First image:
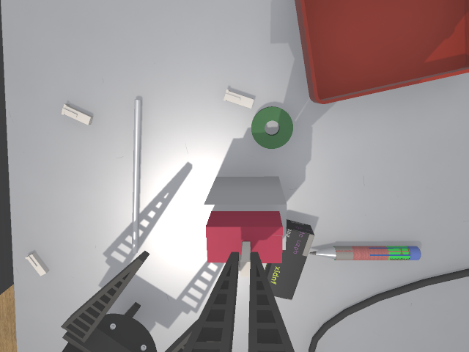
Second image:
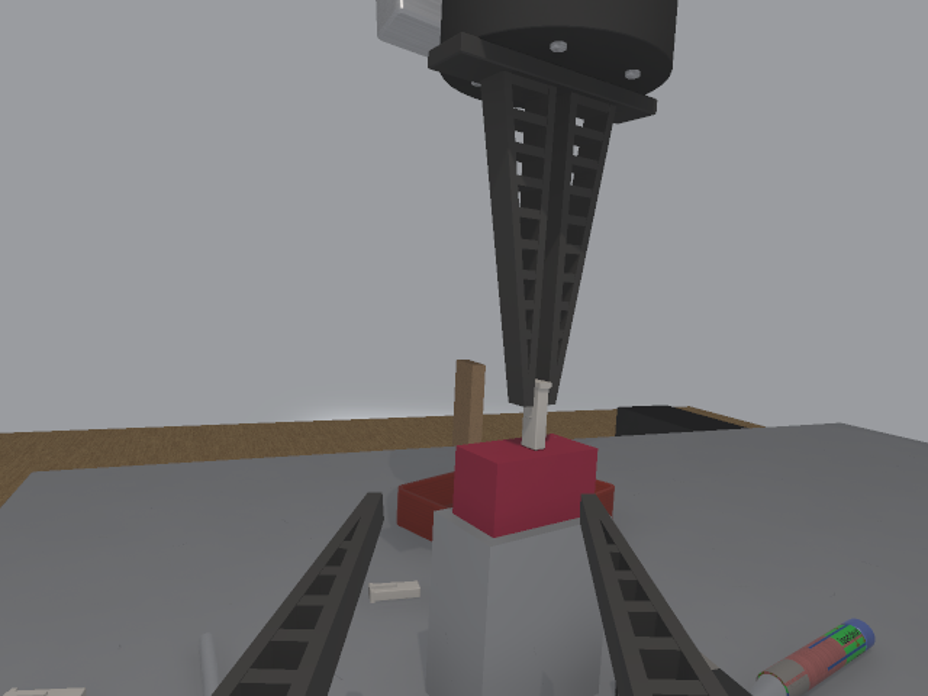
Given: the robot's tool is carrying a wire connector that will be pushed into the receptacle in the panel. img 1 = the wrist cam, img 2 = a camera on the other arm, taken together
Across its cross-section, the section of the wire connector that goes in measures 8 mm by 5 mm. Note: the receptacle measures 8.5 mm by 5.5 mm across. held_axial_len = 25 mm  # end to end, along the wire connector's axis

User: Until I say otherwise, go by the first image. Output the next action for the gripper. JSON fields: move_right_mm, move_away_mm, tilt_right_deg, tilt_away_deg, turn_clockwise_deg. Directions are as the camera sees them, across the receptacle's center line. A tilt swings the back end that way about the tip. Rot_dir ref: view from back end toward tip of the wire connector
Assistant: {"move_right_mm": 0.0, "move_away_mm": 0.0, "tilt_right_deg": 0, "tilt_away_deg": 0, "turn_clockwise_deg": 0}
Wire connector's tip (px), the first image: [246, 247]
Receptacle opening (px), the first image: [246, 247]
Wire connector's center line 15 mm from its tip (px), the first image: [245, 259]
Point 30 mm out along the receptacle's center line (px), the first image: [245, 274]
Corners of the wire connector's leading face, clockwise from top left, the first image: [242, 241], [250, 241], [250, 252], [242, 252]
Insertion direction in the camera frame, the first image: [0.06, -0.28, 0.96]
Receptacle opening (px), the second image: [532, 447]
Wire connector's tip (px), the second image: [533, 447]
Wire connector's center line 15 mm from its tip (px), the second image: [535, 407]
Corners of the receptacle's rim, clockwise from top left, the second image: [519, 445], [531, 443], [546, 449], [534, 451]
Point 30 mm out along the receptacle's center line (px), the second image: [538, 367]
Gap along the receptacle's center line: 0.1 mm
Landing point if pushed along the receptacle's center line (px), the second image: [532, 447]
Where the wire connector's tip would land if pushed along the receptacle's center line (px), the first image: [246, 247]
